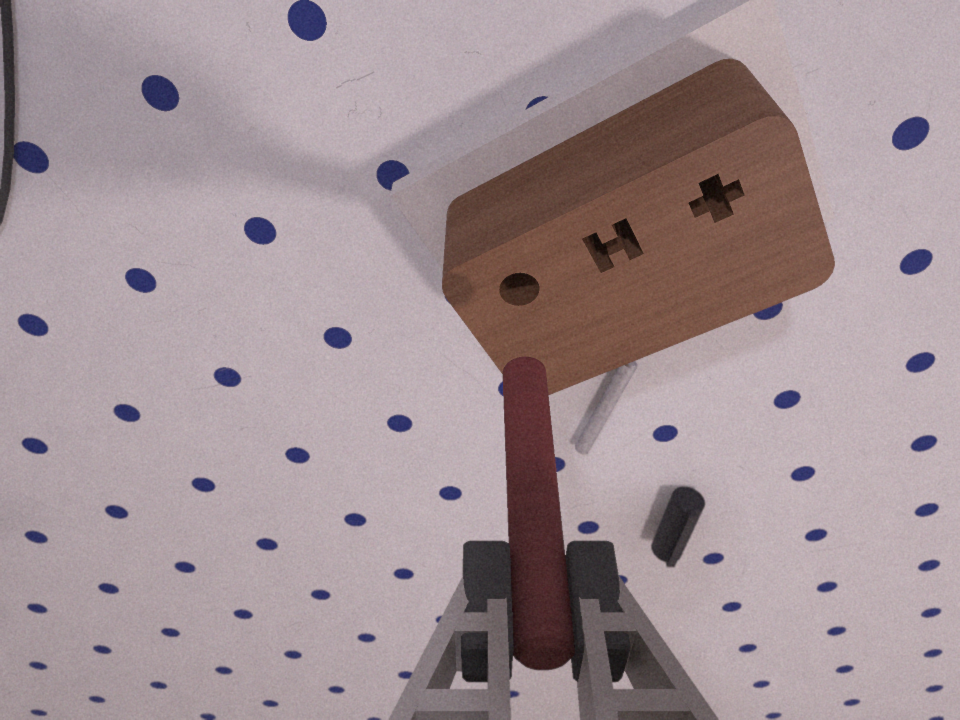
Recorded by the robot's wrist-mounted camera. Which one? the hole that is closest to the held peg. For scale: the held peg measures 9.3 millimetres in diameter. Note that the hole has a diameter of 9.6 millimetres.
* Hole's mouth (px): x=519, y=289
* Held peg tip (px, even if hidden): x=524, y=369
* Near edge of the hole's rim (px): x=518, y=272
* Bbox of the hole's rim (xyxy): [499, 272, 539, 305]
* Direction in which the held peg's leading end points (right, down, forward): [0.00, -0.65, 0.76]
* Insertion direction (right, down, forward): [0.00, -0.65, 0.76]

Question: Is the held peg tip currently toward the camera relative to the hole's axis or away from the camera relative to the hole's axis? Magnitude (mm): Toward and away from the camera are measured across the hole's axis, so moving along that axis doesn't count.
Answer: Away, 3.9 mm

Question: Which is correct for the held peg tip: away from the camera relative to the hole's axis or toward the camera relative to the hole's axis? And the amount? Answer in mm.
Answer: Away, 3.9 mm
